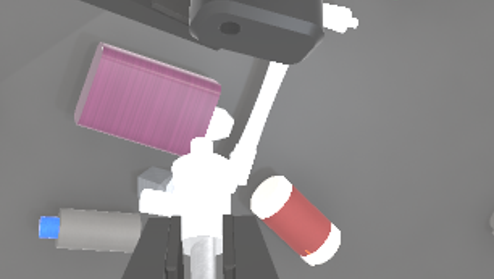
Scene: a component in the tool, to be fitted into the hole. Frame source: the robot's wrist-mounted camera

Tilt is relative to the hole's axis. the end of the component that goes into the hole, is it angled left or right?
left
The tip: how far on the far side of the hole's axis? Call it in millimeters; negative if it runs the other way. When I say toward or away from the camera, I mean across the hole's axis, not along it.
2
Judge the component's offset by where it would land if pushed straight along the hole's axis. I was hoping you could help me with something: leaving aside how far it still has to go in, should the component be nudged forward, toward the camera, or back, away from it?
forward
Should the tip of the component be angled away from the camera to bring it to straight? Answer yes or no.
no
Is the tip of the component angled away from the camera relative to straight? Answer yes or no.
yes
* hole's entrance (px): (230, 28)
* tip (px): (201, 142)
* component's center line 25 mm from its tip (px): (203, 262)
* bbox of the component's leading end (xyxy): [190, 136, 212, 148]
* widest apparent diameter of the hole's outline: 22 px
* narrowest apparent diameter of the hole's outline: 13 px
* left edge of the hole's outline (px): (218, 28)
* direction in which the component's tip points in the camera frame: [-0.01, -0.80, 0.60]
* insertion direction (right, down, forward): [0.04, -0.82, 0.57]
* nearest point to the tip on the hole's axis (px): (226, 137)
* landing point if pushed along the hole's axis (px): (207, 34)
